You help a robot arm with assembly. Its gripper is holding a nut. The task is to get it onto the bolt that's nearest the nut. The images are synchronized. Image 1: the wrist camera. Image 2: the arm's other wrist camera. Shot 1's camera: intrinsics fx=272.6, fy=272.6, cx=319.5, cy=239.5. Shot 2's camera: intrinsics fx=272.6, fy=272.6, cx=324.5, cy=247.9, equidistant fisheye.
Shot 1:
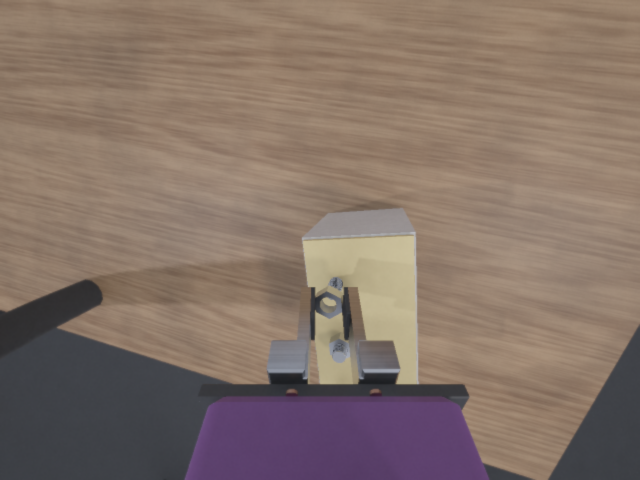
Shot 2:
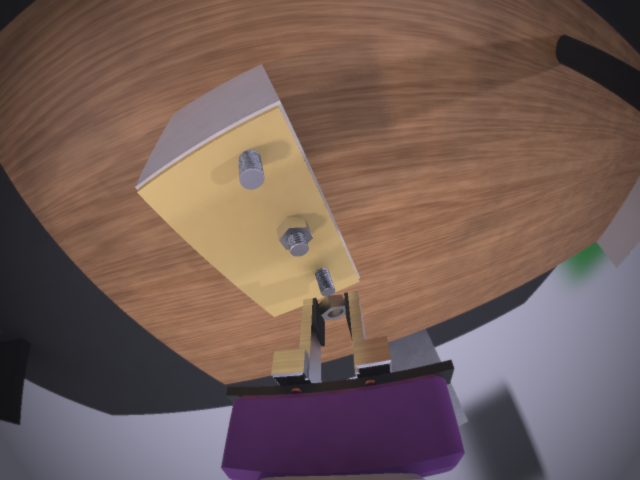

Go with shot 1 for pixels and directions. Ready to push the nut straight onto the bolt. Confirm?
Yes. It's lined up and straight, so push it straight on.
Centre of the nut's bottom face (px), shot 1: (330,298)
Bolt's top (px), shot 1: (332,293)
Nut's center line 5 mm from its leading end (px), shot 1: (329,302)
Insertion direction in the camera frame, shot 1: [0.21, -0.26, 0.94]
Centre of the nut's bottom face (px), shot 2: (331,301)
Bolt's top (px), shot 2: (328,292)
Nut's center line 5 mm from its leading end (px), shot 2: (333,308)
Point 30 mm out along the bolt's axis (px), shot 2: (342,333)
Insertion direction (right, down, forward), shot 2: [-0.27, -0.72, 0.64]
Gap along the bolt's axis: 7.2 mm
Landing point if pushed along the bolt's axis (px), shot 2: (328,292)
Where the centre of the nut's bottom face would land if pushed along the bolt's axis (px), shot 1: (332,293)
